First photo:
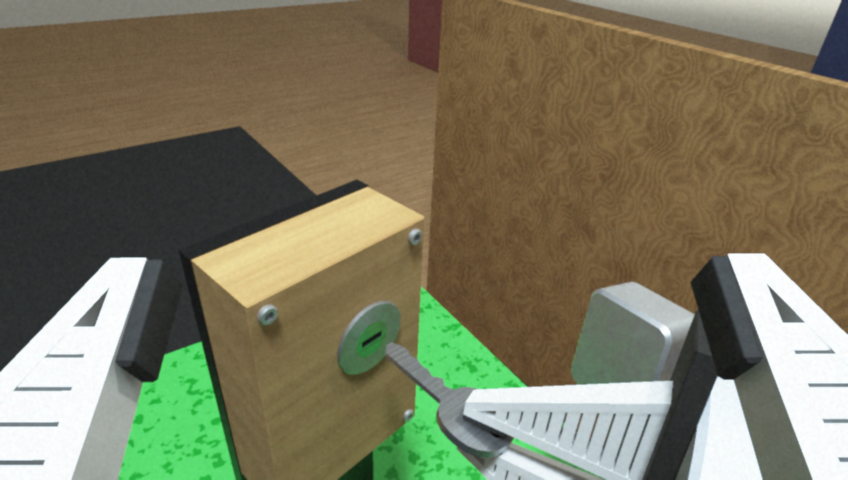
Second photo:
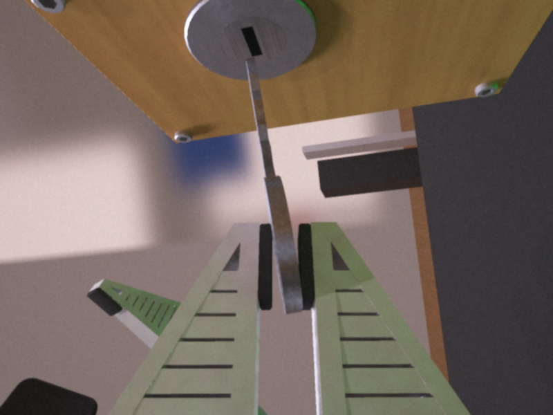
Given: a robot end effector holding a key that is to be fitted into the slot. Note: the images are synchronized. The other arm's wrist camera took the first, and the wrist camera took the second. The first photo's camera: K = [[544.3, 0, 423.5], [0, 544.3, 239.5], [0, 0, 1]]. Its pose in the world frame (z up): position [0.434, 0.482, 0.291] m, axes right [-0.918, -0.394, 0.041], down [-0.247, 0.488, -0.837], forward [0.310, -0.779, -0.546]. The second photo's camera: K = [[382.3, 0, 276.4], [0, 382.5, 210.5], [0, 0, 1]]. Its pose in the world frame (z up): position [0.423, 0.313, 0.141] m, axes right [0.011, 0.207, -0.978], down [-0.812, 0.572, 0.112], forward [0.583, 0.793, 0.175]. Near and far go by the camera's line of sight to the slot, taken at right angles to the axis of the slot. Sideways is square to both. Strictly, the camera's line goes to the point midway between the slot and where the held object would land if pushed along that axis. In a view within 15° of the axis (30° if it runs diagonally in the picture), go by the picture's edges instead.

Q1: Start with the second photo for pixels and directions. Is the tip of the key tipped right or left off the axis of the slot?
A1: left
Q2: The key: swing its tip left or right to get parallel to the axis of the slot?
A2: right
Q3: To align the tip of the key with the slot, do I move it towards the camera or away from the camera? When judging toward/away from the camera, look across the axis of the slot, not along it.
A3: away
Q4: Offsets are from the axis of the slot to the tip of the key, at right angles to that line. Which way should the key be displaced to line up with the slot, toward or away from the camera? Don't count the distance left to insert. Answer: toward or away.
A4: away
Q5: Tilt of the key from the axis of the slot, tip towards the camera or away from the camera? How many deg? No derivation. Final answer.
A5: away, 1 degree
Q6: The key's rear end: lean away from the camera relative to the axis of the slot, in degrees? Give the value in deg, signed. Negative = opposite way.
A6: -1
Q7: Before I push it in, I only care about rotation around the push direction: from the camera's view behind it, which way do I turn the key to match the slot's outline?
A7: Counterclockwise
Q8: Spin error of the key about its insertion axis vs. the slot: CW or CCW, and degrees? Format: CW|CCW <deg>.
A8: CW 11
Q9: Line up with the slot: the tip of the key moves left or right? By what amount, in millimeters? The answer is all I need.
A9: right, 1 mm
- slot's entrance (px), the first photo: (371, 339)
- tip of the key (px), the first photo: (388, 345)
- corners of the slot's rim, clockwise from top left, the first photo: (361, 342), (381, 330), (381, 335), (361, 348)
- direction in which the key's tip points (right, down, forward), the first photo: [-0.72, -0.49, 0.50]
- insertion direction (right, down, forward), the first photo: [-0.72, -0.40, 0.56]
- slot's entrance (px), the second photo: (252, 42)
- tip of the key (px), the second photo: (250, 62)
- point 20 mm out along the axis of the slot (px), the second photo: (256, 123)
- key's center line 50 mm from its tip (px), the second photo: (291, 302)
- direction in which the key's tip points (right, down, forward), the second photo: [-0.16, -0.94, 0.29]
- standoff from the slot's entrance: 7 mm
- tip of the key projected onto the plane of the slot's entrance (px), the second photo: (249, 36)
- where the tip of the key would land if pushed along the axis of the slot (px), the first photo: (375, 336)
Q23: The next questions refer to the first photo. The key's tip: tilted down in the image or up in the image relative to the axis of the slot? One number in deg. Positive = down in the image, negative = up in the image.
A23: -3
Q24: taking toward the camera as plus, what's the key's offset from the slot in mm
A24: -1 mm
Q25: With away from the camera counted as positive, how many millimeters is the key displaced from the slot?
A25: 1 mm
